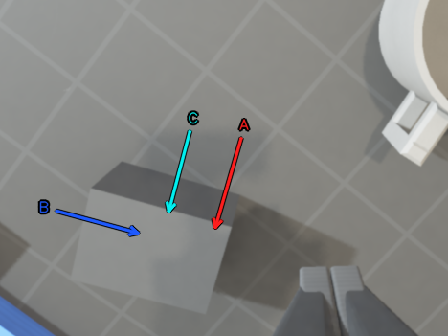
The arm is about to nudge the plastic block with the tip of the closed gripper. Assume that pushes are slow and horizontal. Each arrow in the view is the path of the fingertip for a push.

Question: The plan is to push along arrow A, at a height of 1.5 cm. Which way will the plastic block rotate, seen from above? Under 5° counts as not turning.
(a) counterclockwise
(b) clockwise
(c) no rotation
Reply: b
